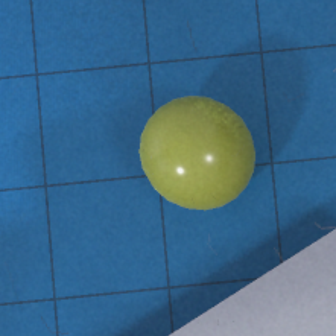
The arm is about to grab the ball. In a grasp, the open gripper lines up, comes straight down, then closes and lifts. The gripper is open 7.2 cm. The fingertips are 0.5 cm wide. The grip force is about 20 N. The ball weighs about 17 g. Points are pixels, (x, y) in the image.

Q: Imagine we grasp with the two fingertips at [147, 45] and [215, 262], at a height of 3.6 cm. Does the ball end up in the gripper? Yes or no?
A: No
